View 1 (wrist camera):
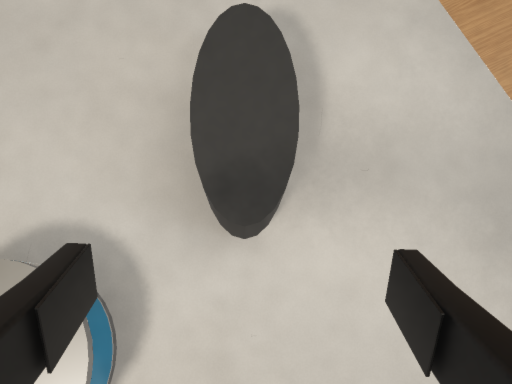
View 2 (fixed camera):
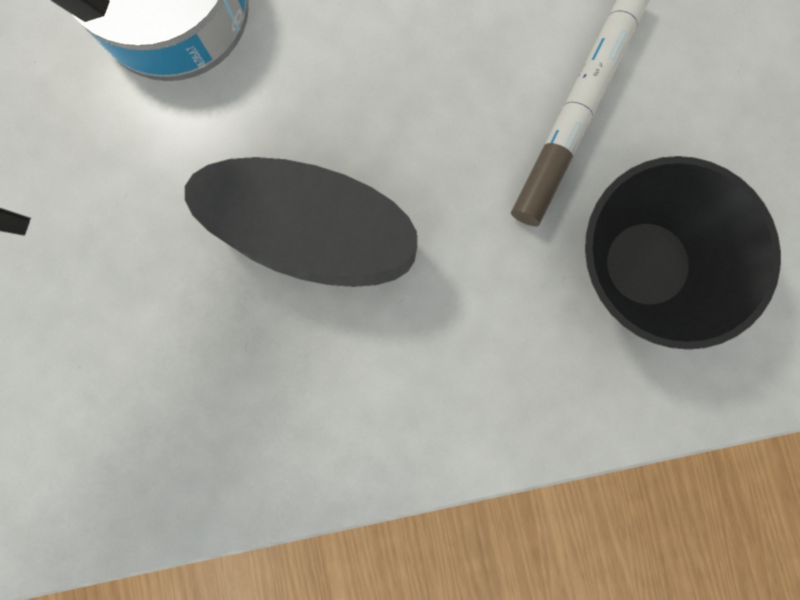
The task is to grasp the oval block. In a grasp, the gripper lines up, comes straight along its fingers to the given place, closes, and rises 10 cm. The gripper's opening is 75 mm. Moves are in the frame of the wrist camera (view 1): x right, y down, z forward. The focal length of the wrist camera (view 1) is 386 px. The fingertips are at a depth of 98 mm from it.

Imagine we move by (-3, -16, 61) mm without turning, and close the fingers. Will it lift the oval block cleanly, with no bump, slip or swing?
No
